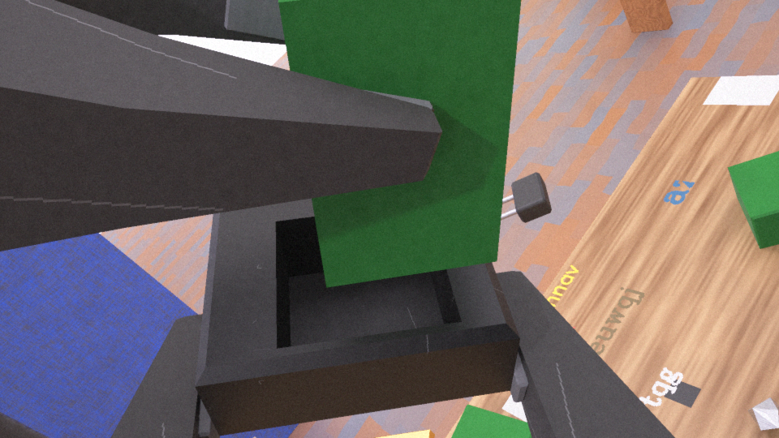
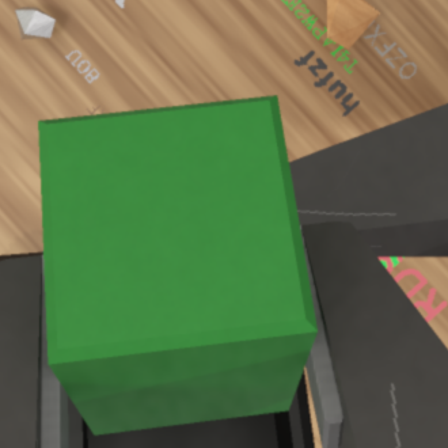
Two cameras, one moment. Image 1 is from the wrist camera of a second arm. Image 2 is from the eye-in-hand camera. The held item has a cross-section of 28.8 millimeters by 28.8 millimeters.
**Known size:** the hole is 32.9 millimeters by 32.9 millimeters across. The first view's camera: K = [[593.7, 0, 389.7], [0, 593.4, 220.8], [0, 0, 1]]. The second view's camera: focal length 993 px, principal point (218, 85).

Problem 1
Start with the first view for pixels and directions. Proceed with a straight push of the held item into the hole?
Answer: Not yet. Tilt the held item's rear end 3° nearer to the camera, pivoting on its tip. Move the held item 7.8 mm to the left. Then slide it straight in.
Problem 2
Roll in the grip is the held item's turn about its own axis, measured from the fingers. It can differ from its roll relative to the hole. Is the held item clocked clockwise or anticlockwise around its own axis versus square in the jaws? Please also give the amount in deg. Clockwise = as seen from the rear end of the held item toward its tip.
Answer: 0°
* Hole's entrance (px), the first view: (360, 267)
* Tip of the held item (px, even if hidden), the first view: (398, 225)
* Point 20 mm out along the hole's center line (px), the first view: (351, 189)
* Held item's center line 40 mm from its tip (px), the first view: (387, 11)
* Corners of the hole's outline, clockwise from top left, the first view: (275, 221), (426, 201), (461, 321), (276, 348)
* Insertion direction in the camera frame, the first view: [0.04, 0.73, 0.68]
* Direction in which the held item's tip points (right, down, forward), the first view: [0.05, 0.77, 0.64]
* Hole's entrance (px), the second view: (184, 393)
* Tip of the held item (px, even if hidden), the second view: (182, 328)
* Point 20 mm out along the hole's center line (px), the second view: (189, 364)
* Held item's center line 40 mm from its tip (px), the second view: (173, 243)
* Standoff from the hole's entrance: 9.9 mm
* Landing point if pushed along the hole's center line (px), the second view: (180, 344)
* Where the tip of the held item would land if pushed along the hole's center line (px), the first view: (399, 261)
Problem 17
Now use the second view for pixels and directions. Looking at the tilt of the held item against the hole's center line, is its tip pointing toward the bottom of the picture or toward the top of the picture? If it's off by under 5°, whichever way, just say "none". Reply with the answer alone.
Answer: none
